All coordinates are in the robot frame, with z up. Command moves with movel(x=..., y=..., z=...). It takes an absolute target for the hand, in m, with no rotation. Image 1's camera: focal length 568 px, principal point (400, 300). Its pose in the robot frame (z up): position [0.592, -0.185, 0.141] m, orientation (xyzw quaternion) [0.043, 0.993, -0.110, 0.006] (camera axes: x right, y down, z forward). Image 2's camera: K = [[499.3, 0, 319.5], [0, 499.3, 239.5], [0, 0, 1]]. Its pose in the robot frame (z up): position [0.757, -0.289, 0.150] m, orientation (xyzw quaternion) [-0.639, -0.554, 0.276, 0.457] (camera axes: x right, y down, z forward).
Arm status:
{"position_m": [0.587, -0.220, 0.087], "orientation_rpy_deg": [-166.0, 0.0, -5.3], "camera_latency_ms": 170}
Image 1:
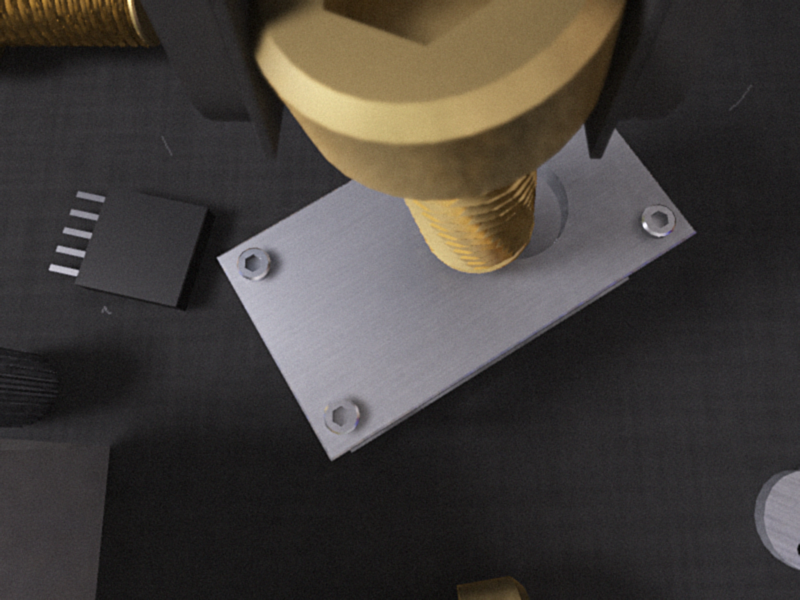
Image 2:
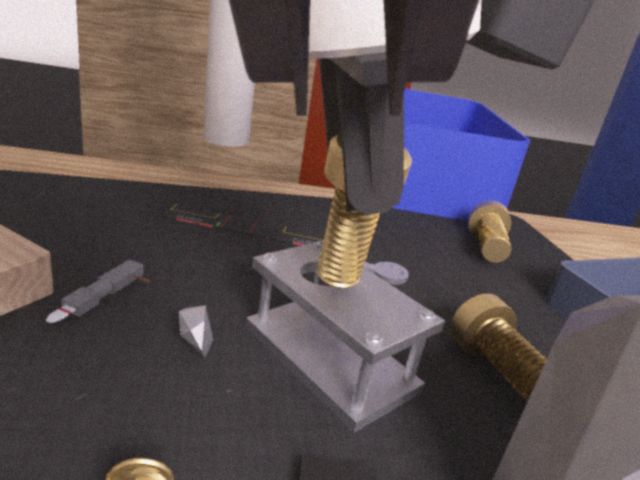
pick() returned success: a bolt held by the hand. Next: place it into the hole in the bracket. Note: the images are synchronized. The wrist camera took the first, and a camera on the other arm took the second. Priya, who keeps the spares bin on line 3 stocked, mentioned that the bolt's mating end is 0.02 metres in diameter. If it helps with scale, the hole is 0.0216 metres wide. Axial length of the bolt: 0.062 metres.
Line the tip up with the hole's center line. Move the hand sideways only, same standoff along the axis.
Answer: movel(x=0.580, y=-0.224, z=0.087)
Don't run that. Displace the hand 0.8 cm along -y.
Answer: movel(x=0.587, y=-0.228, z=0.087)
